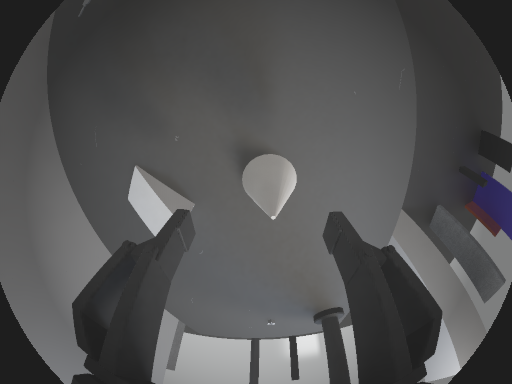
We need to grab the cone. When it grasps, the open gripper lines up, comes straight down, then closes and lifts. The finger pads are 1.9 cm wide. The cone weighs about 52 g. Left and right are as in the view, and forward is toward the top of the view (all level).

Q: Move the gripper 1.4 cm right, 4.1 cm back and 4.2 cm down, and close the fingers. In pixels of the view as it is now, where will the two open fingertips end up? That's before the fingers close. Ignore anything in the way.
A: (230, 228) and (316, 229)

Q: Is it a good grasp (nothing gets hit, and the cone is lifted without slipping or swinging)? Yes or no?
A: No

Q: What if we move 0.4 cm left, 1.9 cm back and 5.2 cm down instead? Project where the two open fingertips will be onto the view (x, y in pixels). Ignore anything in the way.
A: (211, 203) and (300, 205)

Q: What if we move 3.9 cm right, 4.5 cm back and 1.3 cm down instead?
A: (256, 256) and (348, 252)
